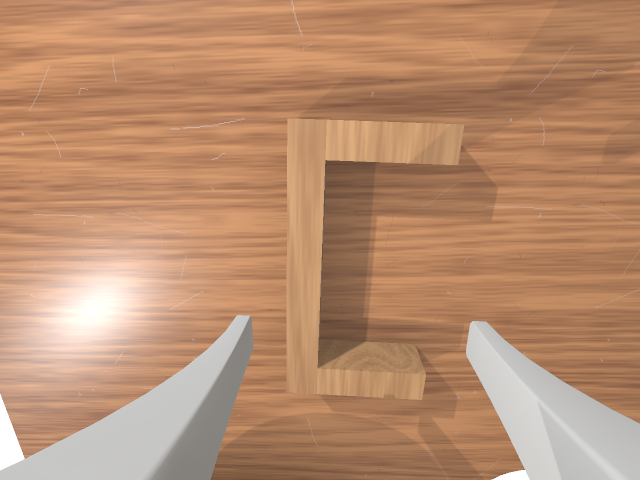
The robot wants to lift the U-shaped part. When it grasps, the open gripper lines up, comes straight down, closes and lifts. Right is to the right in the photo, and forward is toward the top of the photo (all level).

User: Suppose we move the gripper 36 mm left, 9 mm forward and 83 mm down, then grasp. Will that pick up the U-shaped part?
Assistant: Yes.

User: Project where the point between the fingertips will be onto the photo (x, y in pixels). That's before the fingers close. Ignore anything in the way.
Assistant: (287, 238)

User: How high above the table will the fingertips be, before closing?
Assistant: 6 mm

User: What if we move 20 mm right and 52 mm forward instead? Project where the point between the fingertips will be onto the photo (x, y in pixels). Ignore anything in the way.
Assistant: (430, 189)

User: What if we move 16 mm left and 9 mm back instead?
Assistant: (314, 354)

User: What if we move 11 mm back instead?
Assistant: (358, 360)

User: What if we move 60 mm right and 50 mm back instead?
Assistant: (507, 448)

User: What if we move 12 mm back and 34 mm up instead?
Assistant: (365, 439)

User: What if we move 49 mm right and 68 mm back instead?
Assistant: (473, 479)

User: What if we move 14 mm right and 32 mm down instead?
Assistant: (385, 294)

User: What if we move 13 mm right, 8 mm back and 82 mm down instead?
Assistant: (371, 267)
